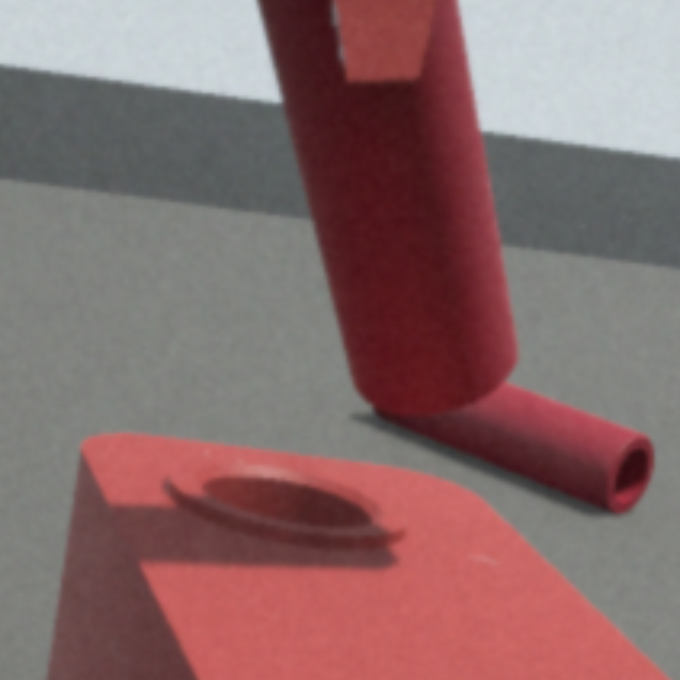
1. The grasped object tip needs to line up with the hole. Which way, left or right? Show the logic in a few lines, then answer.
Bottom at (434, 362), hole at (289, 494)
Gap along the axis ≈ 14.1 mm
Pushed straight in, it lands at (395, 542)
Its miss has a component of 113.9 px right
Scale that way ≈ 12.95 px/mm
Offset = 113.9 / 12.95 = 8.8 mm
So: left

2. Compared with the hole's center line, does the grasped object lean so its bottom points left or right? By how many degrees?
21 degrees right

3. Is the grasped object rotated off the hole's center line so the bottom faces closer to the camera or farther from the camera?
farther

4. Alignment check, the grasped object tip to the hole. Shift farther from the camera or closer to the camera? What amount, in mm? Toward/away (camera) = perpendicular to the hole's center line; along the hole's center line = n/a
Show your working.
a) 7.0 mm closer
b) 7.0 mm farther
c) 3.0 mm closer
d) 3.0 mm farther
Bottom at (434, 362), hole at (289, 494)
Gap along the axis ≈ 14.1 mm
Pushed straight in, it lands at (395, 542)
Its miss has a component of 24.8 px closer to the camera
Scale that way ≈ 3.52 px/mm
Offset = 24.8 / 3.52 = 7.0 mm
So: b
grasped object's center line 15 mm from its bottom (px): (396, 183)
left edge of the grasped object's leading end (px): (352, 368)
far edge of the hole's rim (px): (295, 473)
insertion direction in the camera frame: [-0.22, 0.91, 0.36]
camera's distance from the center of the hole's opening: 15.6 cm
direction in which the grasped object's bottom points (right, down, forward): [0.16, 0.67, 0.72]
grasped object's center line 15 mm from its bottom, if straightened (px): (479, 155)
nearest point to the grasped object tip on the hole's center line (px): (323, 319)
